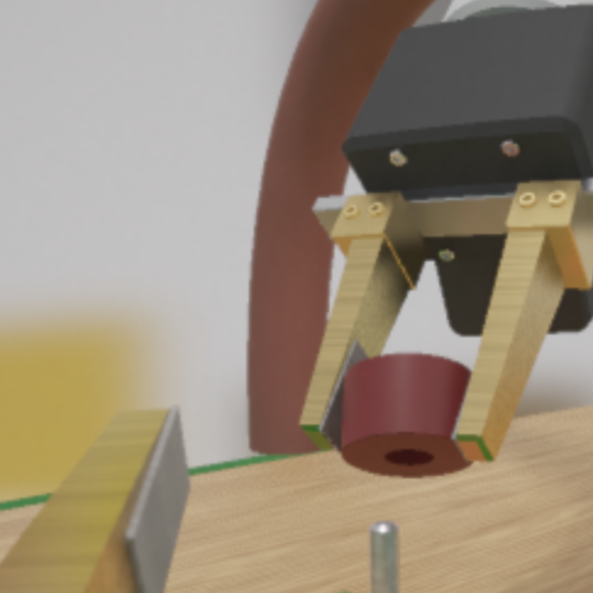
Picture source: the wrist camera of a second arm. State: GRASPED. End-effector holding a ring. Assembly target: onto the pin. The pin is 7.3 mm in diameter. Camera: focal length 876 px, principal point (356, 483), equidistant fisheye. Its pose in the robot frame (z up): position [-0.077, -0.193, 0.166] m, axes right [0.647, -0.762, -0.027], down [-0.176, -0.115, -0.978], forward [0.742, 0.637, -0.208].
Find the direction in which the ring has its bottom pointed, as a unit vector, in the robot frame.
[-0.41, -0.27, -0.87]
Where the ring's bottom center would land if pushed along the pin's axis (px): (409, 514)
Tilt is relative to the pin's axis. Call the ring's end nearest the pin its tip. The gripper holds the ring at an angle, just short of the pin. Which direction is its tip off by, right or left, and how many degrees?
Left, 2 degrees
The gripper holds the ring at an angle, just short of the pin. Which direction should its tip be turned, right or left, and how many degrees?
Right, 2 degrees
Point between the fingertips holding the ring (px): (392, 445)
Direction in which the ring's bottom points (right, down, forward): [-0.04, 0.95, -0.30]
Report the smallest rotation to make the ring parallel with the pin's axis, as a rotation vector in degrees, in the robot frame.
[16, -25, 0]
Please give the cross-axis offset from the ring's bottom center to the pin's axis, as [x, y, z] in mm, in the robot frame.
[-10.0, 0.1, 0.0]
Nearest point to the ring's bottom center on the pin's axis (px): (382, 464)
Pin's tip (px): (384, 523)
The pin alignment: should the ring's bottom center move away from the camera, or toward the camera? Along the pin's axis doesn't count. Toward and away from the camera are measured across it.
Toward
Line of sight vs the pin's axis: 75 degrees
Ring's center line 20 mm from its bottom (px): (410, 382)
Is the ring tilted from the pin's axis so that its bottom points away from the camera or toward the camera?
Toward
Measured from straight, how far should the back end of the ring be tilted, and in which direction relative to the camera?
29°, toward the camera
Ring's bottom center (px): (409, 457)
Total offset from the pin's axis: 10.0 mm
